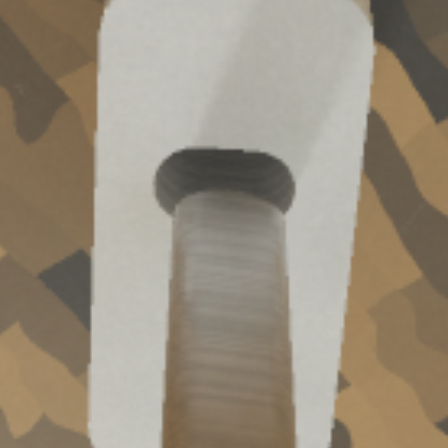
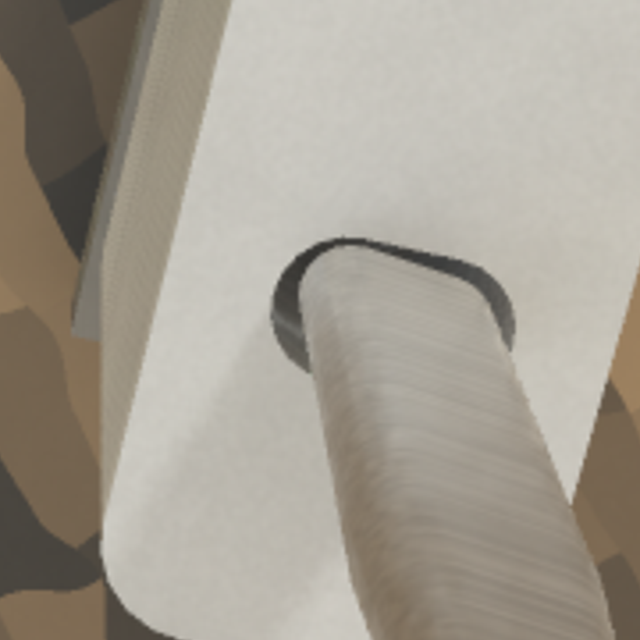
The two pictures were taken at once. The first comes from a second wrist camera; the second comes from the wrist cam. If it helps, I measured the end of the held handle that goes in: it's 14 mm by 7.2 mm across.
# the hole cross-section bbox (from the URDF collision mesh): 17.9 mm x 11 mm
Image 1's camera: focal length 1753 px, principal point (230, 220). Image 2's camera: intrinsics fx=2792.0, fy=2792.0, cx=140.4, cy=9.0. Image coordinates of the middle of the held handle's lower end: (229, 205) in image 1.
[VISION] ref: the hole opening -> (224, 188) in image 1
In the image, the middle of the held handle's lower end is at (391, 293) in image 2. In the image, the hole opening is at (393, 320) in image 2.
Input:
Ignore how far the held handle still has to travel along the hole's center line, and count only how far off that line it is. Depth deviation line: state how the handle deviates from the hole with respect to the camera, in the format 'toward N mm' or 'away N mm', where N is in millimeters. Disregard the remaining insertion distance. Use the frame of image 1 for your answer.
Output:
away 2.2 mm
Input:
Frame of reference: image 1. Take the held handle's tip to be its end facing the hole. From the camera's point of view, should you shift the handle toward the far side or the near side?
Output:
The near side
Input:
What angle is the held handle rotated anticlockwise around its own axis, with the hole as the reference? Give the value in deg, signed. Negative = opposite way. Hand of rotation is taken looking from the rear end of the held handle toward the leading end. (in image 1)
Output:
-6
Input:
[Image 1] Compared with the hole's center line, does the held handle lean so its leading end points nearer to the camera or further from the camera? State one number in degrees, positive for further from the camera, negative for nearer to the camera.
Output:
-2
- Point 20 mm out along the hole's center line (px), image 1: (220, 271)
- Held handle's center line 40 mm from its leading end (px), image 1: (229, 398)
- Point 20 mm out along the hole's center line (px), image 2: (424, 424)
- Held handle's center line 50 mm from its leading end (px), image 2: (472, 569)
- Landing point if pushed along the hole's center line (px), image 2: (390, 290)
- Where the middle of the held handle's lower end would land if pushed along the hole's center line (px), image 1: (229, 203)
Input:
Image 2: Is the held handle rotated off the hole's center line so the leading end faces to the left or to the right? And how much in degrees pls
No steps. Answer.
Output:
0°
